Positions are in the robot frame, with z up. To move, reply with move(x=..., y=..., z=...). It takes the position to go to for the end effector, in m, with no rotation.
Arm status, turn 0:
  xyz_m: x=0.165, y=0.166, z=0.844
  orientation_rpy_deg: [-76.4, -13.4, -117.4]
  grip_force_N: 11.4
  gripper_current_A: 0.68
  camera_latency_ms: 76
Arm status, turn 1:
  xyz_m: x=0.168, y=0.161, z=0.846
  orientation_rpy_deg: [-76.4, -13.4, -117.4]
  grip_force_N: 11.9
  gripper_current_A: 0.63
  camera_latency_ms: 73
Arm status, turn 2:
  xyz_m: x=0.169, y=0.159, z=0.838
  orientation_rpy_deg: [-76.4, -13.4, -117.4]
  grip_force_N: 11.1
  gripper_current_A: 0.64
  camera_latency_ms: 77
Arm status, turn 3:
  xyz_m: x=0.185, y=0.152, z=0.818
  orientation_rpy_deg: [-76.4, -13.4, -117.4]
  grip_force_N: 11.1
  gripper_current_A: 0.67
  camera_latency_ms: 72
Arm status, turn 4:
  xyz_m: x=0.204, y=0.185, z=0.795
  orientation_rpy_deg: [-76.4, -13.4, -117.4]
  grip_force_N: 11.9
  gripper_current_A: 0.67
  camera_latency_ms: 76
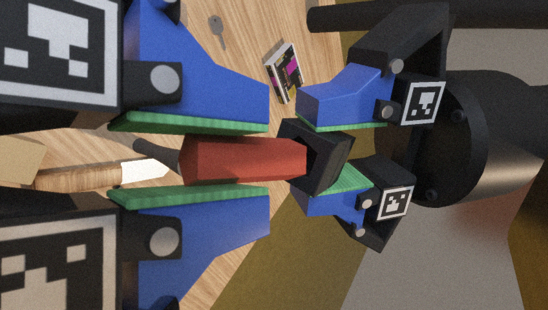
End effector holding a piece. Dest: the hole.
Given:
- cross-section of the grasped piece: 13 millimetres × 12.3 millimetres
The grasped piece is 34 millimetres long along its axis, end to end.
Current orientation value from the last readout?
[-76.4, -13.4, -117.4]
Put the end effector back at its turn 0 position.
move(x=0.165, y=0.166, z=0.844)
